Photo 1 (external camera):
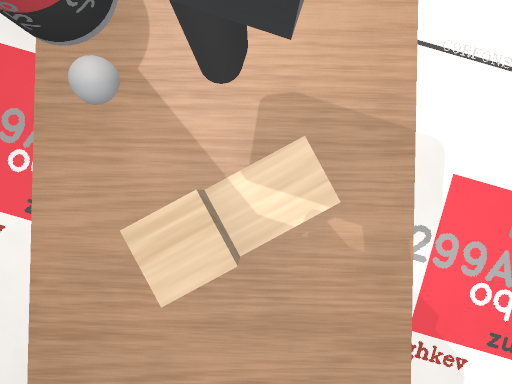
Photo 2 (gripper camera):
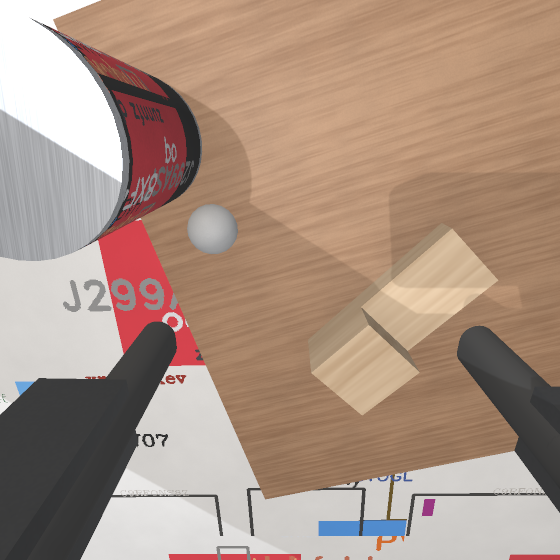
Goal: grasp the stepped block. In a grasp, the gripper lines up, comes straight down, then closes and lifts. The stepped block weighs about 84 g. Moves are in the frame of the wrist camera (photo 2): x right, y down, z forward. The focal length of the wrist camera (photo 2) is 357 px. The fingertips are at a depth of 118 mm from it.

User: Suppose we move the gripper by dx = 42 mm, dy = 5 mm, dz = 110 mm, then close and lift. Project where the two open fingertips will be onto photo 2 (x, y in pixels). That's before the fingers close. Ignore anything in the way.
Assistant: (292, 317) and (436, 319)

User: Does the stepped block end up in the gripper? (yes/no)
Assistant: no

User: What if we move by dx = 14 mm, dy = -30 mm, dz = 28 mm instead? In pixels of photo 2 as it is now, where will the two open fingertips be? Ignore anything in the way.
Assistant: (229, 254) and (455, 256)

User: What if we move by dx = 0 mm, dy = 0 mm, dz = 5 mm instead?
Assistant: (181, 336) and (449, 340)
